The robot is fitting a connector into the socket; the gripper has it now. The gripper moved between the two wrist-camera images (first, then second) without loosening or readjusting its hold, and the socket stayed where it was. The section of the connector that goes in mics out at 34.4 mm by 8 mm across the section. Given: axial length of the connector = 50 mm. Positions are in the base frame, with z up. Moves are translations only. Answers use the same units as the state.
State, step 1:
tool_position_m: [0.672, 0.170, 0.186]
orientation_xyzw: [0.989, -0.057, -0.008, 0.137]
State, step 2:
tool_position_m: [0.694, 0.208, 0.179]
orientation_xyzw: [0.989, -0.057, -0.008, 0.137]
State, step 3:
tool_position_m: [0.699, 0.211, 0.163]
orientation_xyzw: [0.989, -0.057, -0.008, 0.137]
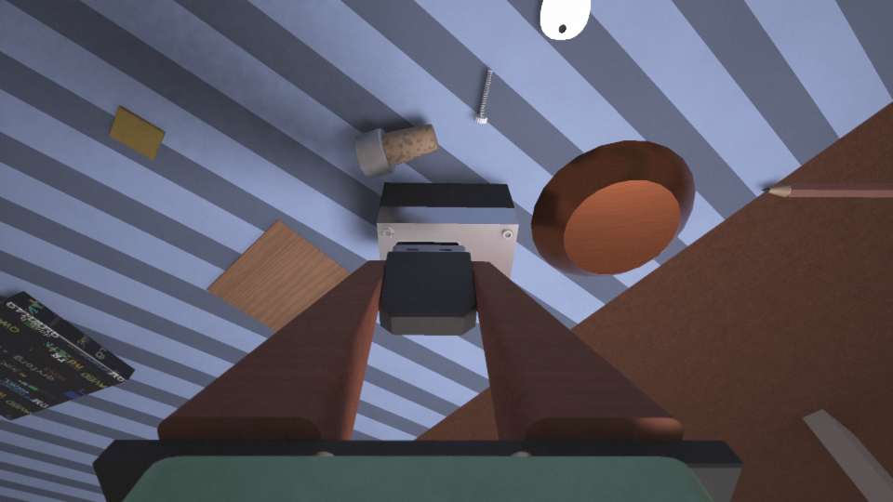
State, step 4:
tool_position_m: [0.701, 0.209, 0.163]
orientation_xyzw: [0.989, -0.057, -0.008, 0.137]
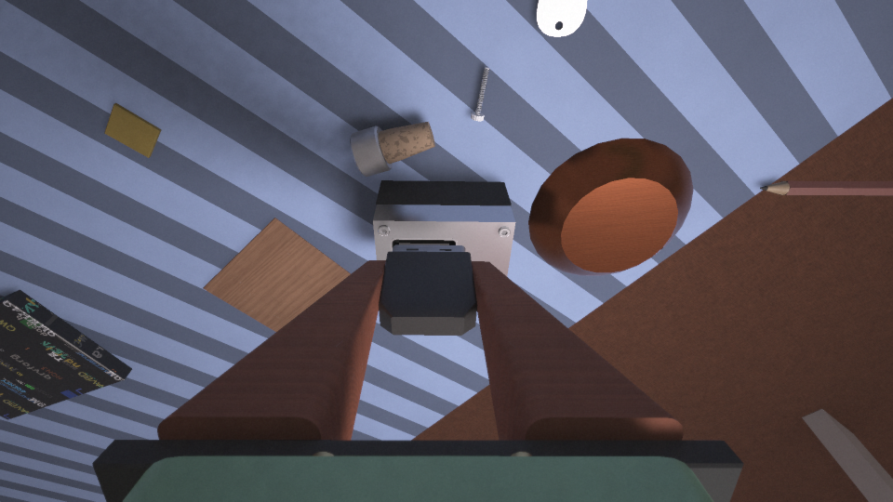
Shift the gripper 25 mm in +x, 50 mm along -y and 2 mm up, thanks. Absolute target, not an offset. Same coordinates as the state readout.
[0.726, 0.159, 0.165]
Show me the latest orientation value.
[0.989, -0.057, -0.008, 0.137]
